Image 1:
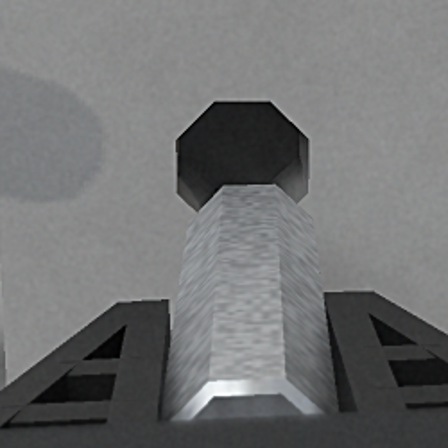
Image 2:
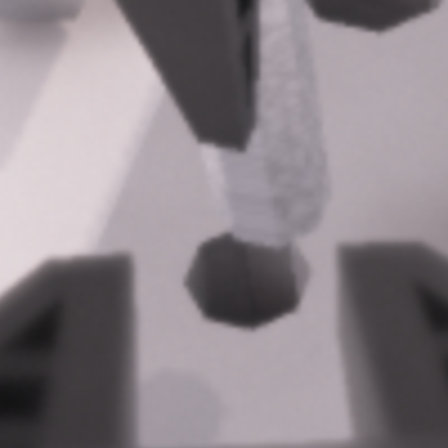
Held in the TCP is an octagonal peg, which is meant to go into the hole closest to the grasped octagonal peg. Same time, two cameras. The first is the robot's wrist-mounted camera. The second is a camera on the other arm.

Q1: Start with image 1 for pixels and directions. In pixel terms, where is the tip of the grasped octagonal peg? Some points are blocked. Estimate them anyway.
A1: (251, 243)
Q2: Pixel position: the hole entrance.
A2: (242, 166)
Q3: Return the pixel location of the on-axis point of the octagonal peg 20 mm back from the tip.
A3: (251, 311)
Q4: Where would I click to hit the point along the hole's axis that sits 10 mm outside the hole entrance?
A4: (245, 192)
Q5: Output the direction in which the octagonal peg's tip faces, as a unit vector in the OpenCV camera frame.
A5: [-0.04, -0.30, 0.95]
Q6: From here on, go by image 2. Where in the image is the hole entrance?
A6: (247, 276)
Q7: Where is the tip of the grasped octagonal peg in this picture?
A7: (273, 203)
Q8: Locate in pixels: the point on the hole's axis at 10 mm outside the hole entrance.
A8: (240, 220)
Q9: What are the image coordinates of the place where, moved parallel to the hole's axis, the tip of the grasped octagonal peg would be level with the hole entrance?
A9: (282, 281)
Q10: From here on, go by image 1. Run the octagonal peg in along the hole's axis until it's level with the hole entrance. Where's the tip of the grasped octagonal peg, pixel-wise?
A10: (247, 204)
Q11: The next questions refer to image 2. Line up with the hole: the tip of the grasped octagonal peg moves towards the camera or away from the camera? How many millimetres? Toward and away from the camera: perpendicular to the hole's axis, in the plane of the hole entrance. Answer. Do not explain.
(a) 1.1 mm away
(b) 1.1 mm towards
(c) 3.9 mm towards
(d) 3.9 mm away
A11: a
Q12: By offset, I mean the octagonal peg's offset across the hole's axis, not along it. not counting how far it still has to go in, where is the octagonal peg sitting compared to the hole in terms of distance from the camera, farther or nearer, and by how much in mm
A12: nearer, 1.1 mm
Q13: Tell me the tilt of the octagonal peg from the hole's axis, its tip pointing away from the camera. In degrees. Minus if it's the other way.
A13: 1
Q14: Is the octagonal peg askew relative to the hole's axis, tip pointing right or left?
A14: right
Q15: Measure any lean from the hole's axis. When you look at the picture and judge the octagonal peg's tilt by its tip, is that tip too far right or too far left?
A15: The tip is too far right.
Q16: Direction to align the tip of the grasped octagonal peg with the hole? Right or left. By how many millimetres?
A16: 3.5 mm left
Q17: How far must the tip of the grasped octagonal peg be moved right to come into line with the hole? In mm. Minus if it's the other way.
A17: -3.5
